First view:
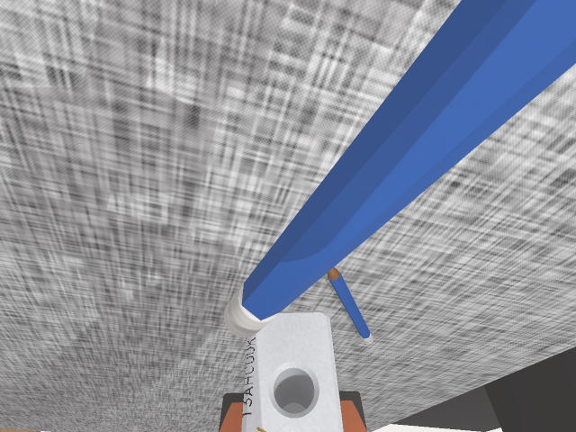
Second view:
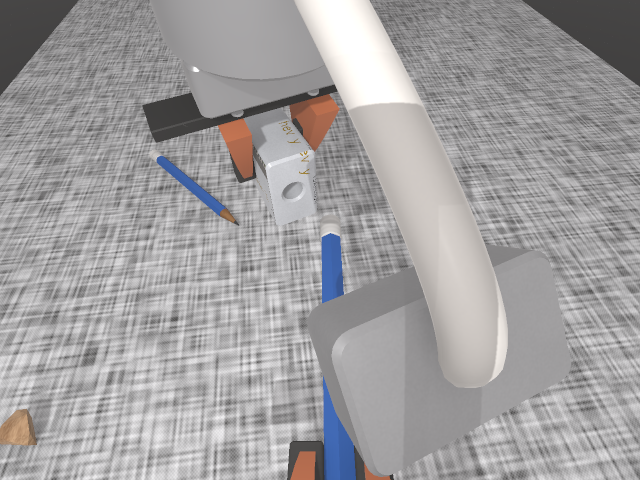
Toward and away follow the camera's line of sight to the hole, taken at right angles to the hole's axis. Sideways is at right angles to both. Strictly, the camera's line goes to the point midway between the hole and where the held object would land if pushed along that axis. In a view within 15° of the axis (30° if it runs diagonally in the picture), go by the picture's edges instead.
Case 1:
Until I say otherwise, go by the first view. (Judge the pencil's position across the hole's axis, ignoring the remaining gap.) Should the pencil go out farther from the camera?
No

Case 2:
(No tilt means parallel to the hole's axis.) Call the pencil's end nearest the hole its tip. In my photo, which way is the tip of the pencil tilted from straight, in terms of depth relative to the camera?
Away from the camera

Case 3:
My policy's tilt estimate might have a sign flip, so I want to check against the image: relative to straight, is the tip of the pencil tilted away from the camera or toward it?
The tip is tilted away from the camera.

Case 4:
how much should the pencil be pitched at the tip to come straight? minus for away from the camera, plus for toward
+11°

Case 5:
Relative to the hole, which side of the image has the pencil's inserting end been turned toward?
Left

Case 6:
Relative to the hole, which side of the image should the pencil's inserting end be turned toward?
Right

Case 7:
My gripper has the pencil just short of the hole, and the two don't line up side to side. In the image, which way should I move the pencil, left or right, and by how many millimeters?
Right, 9.9 mm

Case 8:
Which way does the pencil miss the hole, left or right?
left

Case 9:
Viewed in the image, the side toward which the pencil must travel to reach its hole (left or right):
Right
